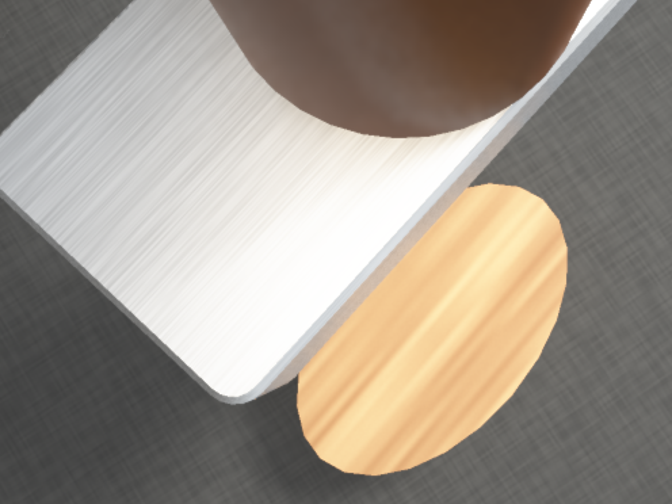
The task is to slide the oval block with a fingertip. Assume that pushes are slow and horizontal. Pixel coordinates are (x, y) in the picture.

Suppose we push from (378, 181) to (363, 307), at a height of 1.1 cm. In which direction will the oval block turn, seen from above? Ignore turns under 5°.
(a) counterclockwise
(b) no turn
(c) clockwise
a
